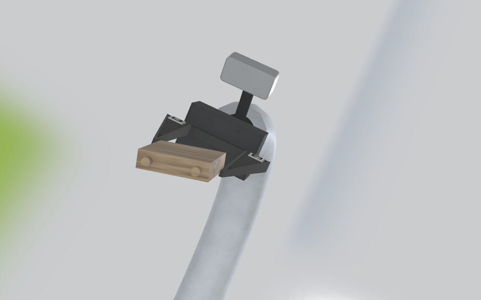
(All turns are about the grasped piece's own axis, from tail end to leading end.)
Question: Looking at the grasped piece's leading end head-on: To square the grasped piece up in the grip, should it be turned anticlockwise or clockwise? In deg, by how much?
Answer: clockwise, 15°

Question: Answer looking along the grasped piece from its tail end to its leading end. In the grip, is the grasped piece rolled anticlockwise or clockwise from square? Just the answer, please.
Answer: clockwise
